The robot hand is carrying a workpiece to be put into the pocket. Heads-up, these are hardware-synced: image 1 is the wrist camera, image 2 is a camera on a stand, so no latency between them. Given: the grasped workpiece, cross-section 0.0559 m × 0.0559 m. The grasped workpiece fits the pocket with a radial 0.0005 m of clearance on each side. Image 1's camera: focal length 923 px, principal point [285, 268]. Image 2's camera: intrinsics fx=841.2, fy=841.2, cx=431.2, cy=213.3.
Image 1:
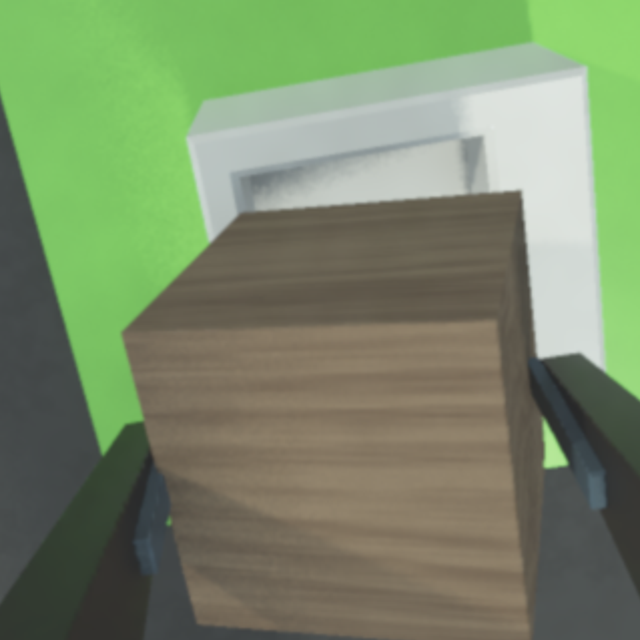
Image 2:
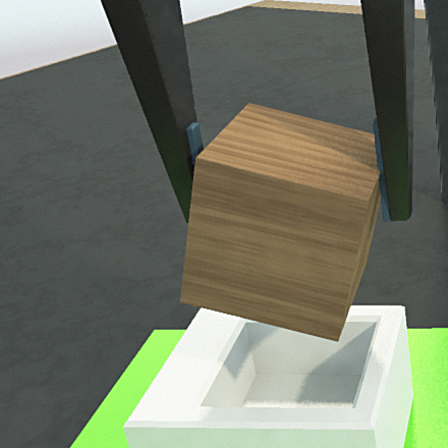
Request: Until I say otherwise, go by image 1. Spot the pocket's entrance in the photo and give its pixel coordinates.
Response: [378, 273]

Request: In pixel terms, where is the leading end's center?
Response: [393, 330]

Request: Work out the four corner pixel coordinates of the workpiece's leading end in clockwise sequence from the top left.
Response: [240, 211], [522, 189], [546, 449], [288, 446]

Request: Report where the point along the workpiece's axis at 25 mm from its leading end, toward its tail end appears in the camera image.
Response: [368, 392]

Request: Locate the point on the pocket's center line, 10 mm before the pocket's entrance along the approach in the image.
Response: [383, 288]

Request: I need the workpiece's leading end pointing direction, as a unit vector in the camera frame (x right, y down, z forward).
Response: [0.29, -0.38, 0.88]

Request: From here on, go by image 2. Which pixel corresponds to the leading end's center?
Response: [280, 282]

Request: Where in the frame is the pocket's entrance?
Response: [293, 357]

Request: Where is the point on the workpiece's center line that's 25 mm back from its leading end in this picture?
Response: [290, 224]

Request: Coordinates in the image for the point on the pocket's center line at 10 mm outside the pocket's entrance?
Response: [289, 336]

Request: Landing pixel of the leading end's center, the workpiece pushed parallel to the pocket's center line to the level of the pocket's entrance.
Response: [293, 357]

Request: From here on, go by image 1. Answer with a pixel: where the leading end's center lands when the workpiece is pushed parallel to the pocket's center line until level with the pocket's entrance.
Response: [378, 272]

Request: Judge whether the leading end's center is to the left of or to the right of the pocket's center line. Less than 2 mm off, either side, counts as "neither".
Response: neither

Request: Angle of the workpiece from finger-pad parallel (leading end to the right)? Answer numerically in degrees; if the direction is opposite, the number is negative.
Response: +17

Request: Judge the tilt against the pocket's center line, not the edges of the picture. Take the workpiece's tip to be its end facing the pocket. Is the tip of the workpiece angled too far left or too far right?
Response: Too far right

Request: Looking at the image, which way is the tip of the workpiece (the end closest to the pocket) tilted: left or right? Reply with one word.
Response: right

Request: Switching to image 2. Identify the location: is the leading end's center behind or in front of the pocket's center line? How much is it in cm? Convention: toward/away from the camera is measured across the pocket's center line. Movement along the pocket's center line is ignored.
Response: In front, 0.03 cm

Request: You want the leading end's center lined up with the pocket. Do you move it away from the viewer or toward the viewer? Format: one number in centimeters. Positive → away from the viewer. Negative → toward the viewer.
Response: +0.03
